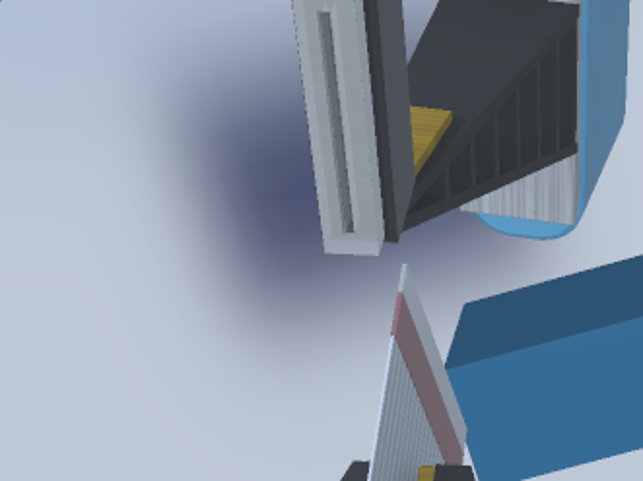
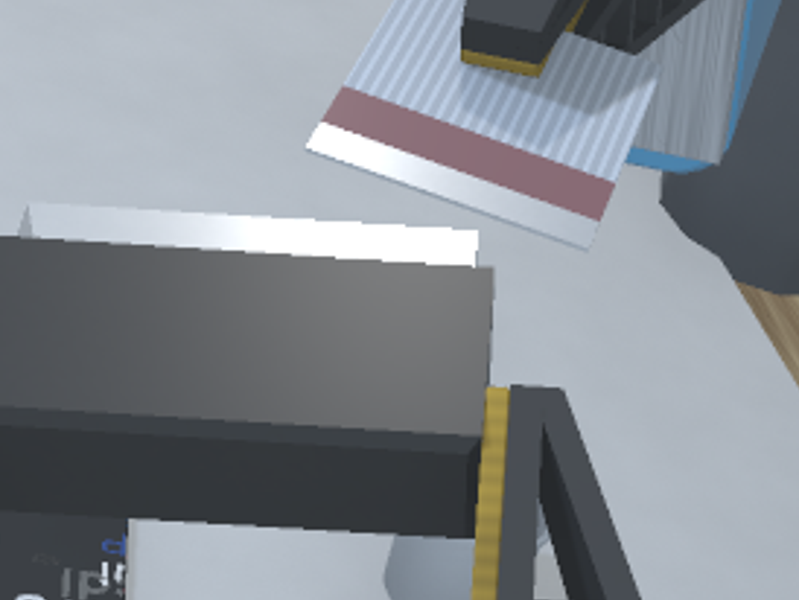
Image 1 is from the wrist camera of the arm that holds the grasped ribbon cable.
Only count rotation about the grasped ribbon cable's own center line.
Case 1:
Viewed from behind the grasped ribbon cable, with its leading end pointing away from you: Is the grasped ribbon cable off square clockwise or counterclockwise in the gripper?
counterclockwise
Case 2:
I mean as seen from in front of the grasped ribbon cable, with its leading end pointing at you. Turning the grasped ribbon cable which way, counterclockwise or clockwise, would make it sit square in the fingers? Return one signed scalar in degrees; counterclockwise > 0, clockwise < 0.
9.7
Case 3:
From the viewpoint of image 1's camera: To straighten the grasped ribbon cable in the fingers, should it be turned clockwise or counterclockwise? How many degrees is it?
9.7 degrees clockwise
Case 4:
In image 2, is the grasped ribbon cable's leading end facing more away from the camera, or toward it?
toward
